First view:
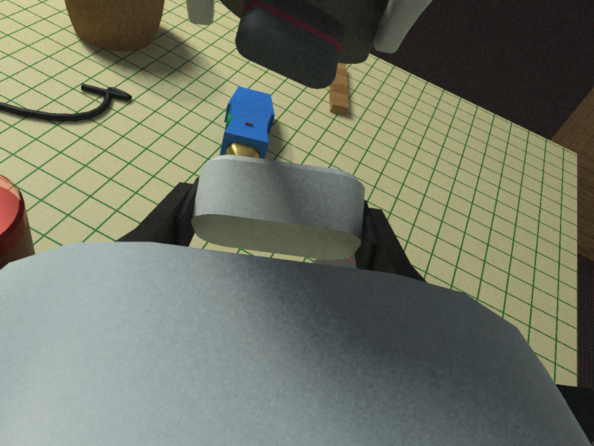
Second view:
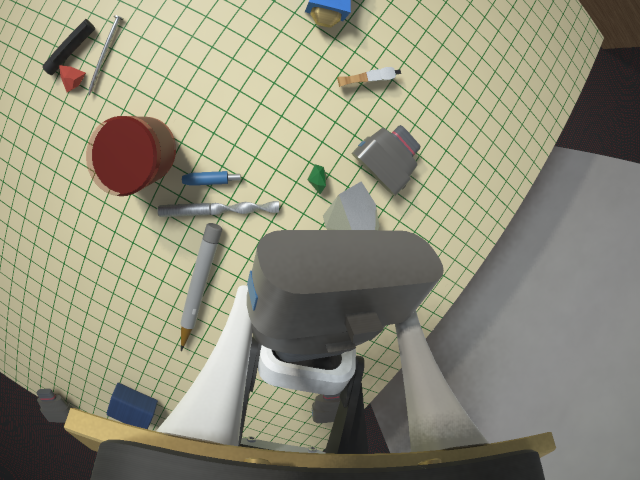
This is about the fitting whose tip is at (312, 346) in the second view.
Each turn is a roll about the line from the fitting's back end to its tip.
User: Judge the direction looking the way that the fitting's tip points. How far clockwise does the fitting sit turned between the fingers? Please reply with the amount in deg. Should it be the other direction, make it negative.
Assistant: -18
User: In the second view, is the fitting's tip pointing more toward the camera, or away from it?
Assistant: away
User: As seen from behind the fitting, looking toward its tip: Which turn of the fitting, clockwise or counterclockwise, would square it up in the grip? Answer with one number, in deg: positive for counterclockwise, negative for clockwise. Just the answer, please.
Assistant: -18
